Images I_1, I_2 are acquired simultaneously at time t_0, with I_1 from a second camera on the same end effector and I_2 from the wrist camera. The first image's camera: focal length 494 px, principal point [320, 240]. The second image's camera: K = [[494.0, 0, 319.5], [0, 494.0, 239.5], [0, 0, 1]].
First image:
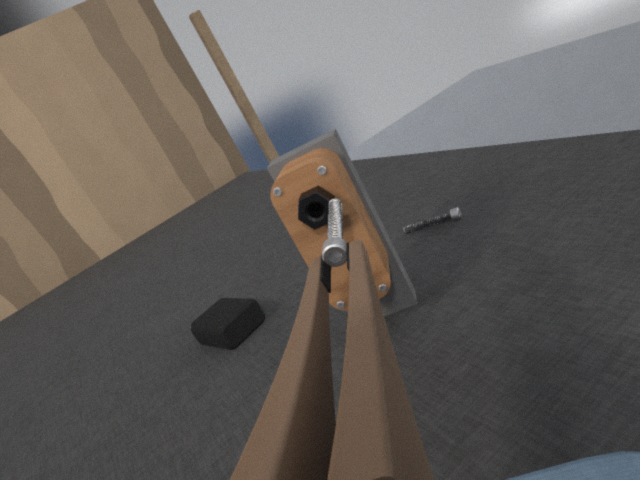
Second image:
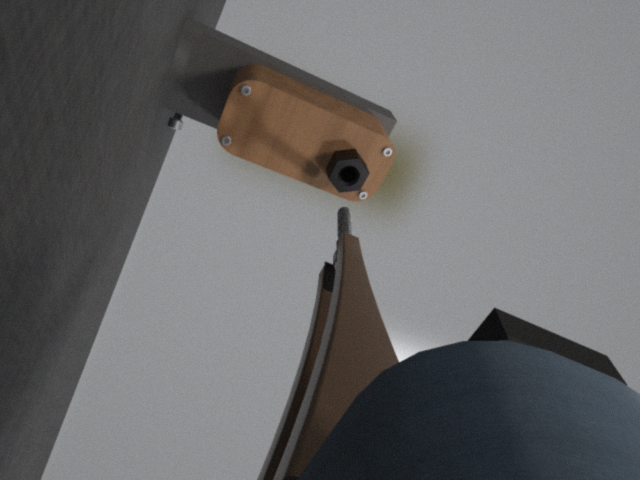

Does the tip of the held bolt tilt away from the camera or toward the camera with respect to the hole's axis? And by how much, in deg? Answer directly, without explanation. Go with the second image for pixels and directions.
Away, 4.5 degrees

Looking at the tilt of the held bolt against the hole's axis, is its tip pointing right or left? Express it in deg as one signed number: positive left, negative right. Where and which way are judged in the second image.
-5.2

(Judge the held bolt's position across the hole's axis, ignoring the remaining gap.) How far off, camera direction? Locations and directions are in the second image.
11 mm too far from the camera.

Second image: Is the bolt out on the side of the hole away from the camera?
Yes

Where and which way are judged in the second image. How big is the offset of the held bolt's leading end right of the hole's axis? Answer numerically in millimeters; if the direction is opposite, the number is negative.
-6

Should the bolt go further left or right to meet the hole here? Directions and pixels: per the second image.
right
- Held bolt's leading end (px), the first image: [335, 204]
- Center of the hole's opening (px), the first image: [315, 211]
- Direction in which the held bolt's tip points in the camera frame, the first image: [0.03, -0.49, 0.87]
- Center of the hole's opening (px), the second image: [348, 175]
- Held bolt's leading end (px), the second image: [344, 212]
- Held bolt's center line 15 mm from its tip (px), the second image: [344, 228]
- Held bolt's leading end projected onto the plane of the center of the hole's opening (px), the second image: [341, 200]
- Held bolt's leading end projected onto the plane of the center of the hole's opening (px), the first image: [336, 196]

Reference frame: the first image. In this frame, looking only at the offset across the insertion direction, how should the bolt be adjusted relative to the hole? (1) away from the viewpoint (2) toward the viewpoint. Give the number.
1

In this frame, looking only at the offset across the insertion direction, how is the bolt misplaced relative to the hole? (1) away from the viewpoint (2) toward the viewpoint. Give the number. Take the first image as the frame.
2

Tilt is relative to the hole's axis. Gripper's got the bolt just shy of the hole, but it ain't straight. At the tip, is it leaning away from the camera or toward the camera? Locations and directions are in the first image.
Toward
